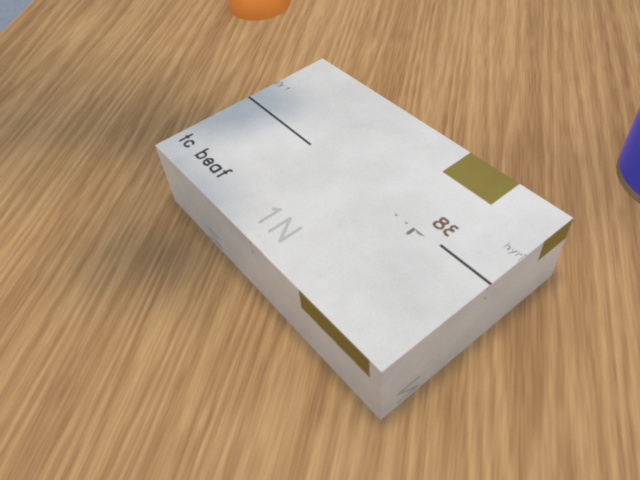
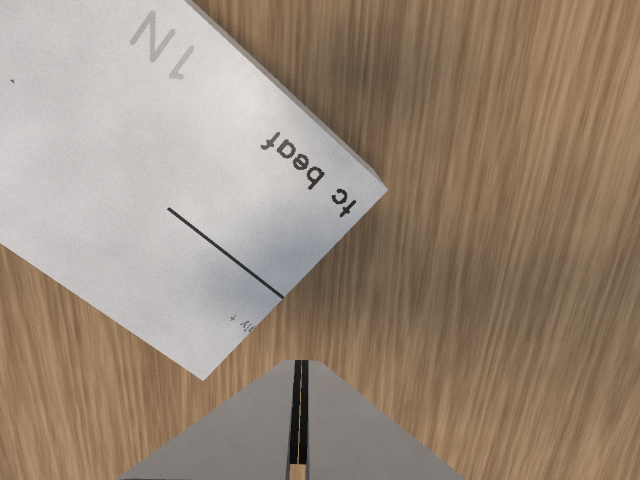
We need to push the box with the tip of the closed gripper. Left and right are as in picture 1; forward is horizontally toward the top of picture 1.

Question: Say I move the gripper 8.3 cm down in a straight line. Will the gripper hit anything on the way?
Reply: Yes.
